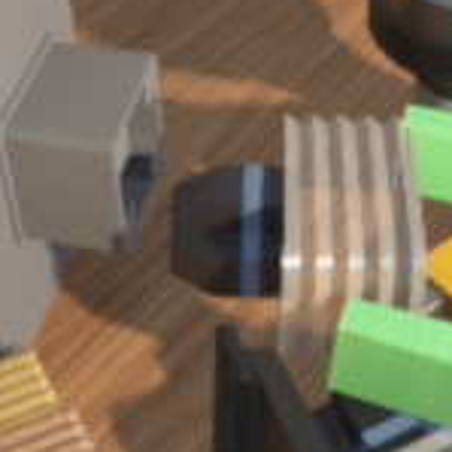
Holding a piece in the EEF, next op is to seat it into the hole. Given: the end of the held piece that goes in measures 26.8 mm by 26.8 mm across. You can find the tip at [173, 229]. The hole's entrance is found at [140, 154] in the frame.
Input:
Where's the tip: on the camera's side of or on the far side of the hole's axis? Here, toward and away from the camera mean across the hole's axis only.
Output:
Camera's side

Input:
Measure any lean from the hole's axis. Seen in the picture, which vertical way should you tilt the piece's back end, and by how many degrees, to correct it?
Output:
Down, 7°

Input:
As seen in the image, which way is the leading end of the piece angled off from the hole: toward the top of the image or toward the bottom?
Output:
bottom

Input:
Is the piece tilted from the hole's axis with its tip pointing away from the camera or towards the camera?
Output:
Towards

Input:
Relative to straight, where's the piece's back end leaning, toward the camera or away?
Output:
It's leaning away from the camera.
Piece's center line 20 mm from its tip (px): [269, 232]
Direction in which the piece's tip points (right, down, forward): [-0.99, -0.02, 0.12]
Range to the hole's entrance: 22.2 cm
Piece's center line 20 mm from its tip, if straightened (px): [267, 243]
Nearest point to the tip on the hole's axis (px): [191, 161]
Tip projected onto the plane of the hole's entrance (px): [120, 221]
